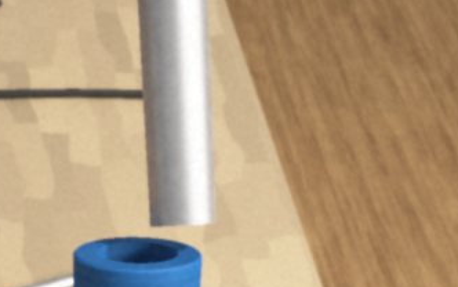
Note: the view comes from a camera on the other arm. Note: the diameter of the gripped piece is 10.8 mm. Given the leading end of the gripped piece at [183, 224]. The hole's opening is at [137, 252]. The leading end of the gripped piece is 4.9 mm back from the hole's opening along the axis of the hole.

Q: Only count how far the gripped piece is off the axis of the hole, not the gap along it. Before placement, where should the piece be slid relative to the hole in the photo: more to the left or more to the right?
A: It should be slid more to the left.
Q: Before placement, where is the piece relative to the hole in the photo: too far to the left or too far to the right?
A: It's too far to the right.
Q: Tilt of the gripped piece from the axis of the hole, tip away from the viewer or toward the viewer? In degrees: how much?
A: toward, 11°
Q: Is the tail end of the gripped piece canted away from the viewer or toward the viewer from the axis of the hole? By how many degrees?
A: away, 11°
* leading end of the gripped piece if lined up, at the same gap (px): [138, 223]
